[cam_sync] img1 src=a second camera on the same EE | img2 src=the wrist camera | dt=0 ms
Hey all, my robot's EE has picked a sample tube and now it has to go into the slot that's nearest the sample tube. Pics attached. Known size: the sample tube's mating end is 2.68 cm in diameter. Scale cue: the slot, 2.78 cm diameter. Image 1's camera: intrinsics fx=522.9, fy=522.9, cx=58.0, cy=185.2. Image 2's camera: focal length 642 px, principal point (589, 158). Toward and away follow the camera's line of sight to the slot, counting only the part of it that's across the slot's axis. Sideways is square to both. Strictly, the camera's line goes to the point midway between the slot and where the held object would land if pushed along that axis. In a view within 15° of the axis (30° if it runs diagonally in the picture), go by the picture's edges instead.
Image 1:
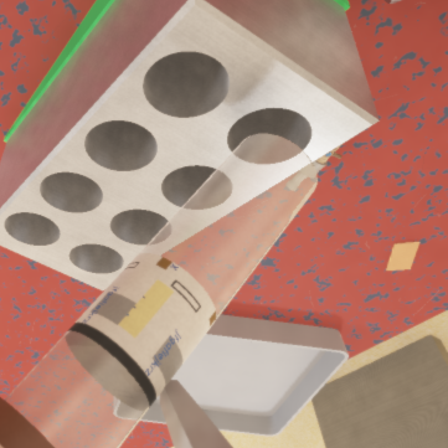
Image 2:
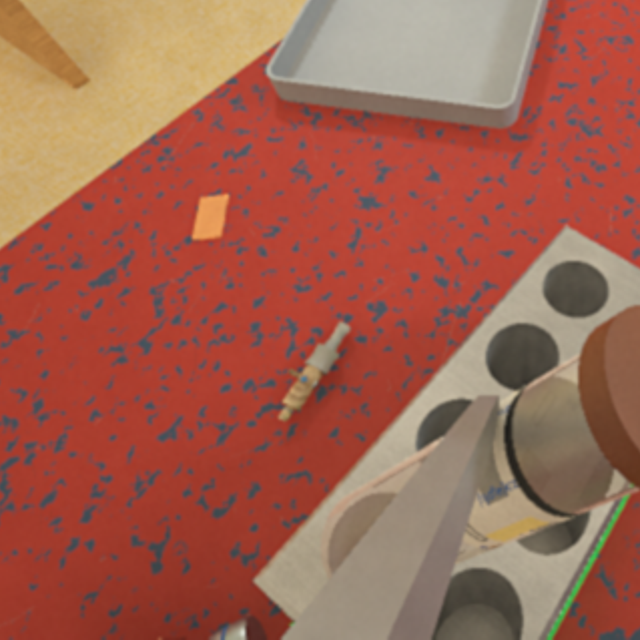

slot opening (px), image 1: (268, 137)
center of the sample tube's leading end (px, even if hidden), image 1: (276, 166)
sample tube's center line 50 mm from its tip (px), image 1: (189, 269)
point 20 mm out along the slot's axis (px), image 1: (273, 181)
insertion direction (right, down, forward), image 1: [0.17, -0.76, 0.62]
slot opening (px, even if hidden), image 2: (377, 541)
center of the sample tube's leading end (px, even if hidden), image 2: (367, 541)
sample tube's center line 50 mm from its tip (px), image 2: (465, 491)
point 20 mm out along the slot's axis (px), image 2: (370, 522)
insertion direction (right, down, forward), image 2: [-0.14, 0.70, 0.71]
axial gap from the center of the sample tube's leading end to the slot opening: 17.3 mm
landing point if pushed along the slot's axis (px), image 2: (373, 557)
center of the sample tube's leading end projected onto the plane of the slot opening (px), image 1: (272, 129)

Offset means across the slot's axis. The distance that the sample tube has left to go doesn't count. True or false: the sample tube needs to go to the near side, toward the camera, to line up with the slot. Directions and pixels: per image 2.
False

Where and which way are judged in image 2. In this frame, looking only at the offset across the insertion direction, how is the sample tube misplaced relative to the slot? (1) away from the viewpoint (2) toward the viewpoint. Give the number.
2

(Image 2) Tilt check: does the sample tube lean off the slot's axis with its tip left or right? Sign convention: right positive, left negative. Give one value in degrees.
-27

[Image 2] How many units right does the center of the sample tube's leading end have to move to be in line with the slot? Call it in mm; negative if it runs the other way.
2.3
